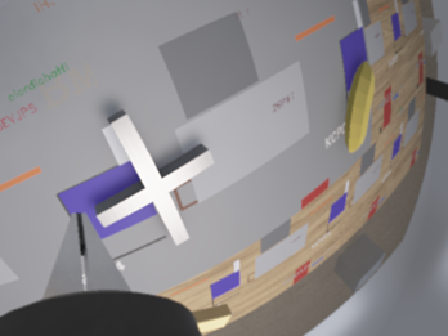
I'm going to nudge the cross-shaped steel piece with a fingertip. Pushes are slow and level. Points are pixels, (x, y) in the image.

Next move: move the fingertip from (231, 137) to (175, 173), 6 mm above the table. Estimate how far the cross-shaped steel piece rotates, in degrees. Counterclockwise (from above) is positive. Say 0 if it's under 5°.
0
